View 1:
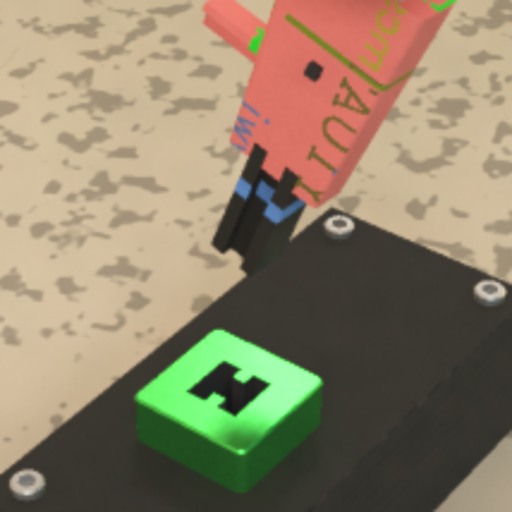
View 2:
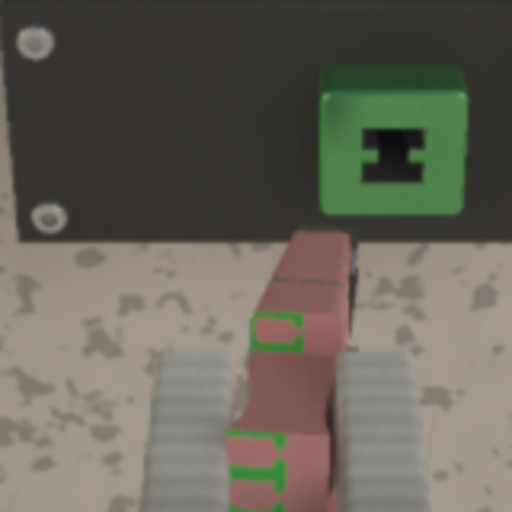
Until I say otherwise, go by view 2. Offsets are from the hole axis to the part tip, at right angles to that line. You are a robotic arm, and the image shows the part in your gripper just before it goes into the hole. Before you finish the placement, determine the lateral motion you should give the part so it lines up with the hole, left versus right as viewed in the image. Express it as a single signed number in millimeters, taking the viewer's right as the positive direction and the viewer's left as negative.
+10.2 mm
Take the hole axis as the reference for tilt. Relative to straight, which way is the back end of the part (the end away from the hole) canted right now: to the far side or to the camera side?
Camera side
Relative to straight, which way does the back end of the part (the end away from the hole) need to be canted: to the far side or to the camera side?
Far side
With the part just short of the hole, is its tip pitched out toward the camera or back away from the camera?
Back away from the camera
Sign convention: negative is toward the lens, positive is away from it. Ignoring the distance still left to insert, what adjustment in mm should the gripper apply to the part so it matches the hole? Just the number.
-3.4
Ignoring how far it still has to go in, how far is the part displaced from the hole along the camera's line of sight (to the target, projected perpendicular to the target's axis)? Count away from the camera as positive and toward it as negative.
+3.4 mm
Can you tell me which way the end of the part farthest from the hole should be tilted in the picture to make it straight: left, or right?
Right
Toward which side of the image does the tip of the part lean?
Right
